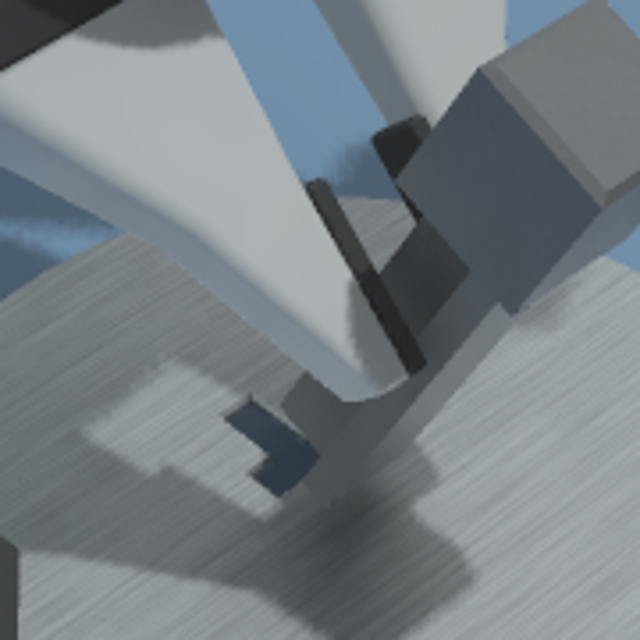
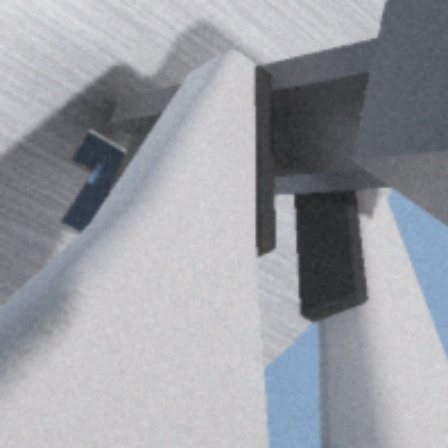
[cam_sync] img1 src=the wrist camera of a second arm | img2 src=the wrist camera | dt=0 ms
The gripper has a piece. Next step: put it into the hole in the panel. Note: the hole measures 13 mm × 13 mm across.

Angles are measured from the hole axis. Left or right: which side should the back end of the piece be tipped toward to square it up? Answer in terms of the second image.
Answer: Left
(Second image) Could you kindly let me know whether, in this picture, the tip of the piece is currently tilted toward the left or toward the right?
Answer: The tip is tilted toward the left.
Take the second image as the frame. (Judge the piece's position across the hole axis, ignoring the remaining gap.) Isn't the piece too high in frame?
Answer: Yes
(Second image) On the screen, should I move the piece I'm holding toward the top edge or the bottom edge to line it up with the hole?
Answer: bottom
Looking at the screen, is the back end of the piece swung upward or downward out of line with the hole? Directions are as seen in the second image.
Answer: upward
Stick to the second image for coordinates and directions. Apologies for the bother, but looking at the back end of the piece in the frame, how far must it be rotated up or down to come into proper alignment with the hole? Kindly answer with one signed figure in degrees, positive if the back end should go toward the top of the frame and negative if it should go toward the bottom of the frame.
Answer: -19°
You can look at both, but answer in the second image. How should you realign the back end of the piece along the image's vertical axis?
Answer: Tilt it down
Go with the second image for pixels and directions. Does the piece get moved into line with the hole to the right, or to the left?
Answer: left
